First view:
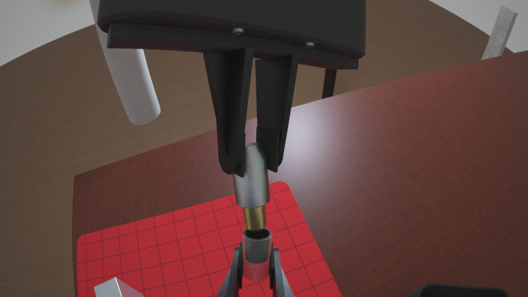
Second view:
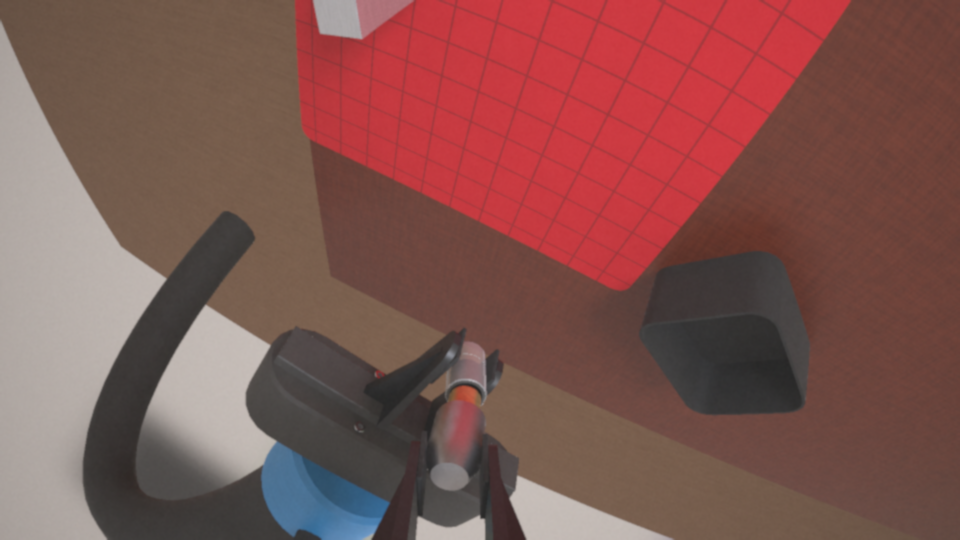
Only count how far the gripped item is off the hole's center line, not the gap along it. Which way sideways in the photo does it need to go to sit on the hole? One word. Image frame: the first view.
right

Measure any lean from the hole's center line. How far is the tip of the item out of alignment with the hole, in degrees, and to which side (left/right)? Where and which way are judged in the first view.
8 degrees, right

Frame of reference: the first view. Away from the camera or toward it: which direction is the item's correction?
Toward the camera.

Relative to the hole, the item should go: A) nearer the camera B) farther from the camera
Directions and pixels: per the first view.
A
